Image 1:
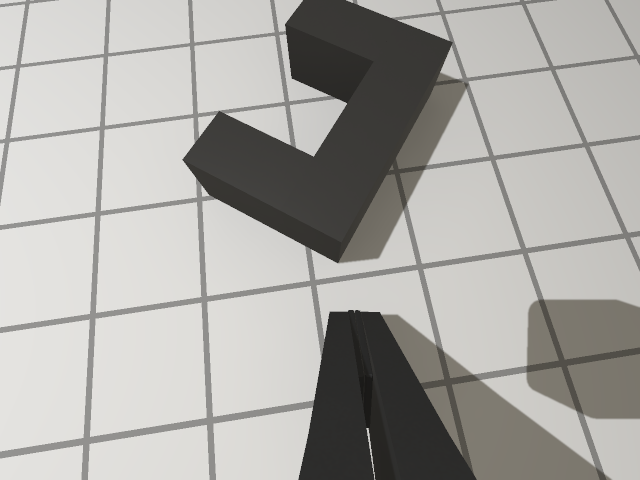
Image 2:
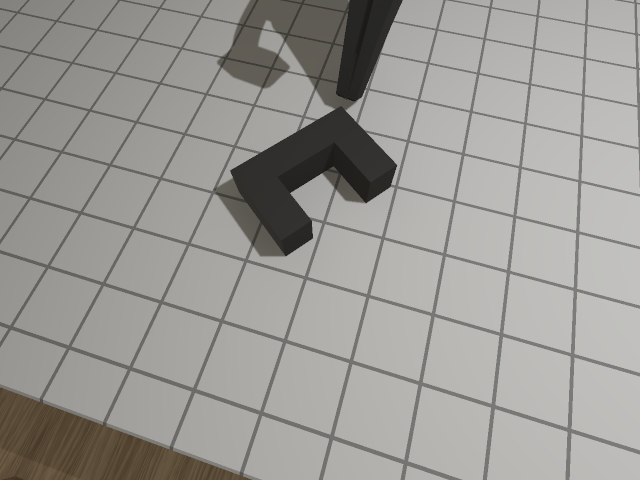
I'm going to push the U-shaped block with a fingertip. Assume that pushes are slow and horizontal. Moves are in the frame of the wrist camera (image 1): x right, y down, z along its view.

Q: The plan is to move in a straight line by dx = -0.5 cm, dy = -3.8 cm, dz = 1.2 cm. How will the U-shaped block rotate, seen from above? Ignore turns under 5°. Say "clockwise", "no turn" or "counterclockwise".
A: no turn
